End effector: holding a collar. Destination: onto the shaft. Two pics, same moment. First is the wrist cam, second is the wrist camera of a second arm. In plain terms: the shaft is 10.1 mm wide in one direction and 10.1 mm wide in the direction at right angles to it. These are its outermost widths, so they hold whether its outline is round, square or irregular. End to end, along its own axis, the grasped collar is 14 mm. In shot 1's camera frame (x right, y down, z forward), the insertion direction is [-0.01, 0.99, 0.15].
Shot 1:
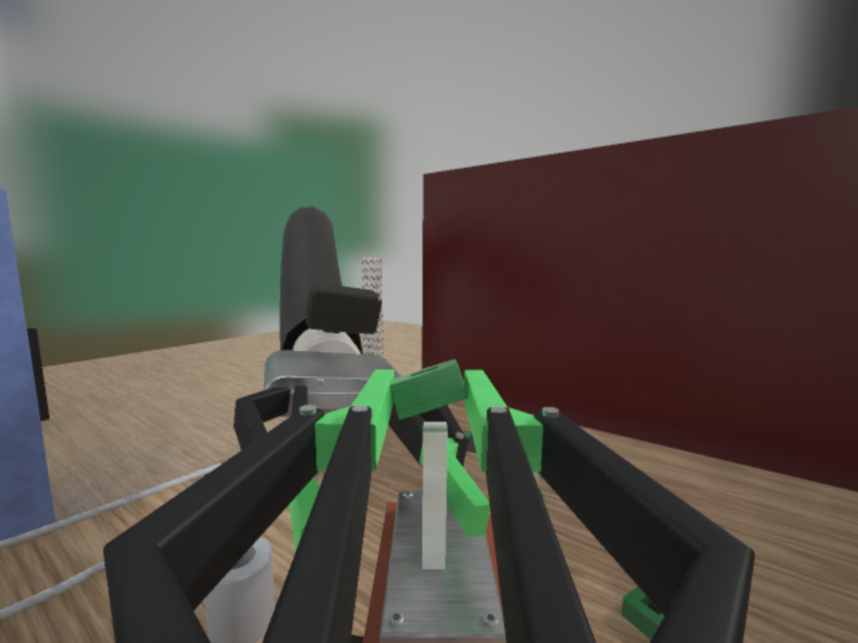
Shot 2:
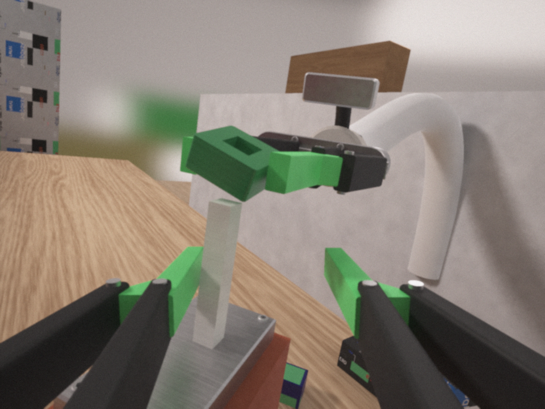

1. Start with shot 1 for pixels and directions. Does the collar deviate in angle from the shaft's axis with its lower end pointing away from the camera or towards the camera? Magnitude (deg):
Towards, 11°
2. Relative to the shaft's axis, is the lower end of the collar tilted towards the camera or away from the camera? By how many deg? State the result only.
Towards, 11°
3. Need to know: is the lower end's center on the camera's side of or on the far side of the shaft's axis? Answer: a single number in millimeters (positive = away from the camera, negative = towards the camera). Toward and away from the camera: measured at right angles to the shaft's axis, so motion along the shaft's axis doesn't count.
-1.3
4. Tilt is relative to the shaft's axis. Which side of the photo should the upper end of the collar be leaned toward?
The right.
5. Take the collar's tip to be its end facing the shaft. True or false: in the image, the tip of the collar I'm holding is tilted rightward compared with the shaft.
True
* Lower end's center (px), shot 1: [434, 402]
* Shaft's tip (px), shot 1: [435, 426]
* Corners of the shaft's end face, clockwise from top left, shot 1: [423, 421], [446, 421], [447, 431], [423, 431]
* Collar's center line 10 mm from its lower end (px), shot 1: [426, 379]
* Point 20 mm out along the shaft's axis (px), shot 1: [435, 381]
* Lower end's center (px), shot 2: [231, 175]
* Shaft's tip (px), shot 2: [226, 202]
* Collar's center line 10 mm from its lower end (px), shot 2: [239, 153]
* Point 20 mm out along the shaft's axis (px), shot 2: [232, 153]
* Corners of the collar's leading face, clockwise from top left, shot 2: [183, 166], [222, 153], [274, 183], [243, 203]
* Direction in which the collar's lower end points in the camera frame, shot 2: [-0.35, 0.81, 0.47]
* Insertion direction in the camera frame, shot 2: [-0.15, 0.97, 0.21]
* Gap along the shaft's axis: 11.1 mm
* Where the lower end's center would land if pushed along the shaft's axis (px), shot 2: [228, 201]
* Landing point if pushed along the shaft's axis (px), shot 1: [433, 427]
